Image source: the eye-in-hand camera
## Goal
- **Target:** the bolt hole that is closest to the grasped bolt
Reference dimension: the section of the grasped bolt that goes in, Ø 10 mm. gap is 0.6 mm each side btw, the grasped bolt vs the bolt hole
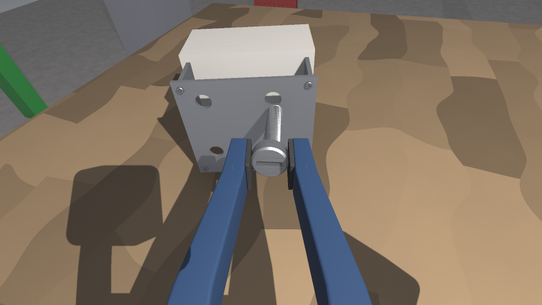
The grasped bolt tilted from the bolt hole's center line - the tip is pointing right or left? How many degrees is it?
4 degrees right
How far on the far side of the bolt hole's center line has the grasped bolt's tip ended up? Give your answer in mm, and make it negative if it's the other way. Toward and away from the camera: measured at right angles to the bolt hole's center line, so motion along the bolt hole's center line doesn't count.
6.1
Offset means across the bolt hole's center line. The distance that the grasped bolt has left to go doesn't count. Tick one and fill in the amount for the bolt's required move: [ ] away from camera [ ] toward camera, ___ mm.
Toward camera, 6.1 mm
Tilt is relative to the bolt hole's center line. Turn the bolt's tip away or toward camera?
toward
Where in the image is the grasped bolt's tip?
(275, 111)
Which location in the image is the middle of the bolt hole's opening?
(273, 99)
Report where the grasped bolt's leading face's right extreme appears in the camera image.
(282, 111)
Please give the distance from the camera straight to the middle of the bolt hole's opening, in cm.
18.5 cm
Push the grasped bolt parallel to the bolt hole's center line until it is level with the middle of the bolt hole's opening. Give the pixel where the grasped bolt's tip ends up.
(275, 106)
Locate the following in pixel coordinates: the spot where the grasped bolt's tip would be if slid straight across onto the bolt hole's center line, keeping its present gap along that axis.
(273, 103)
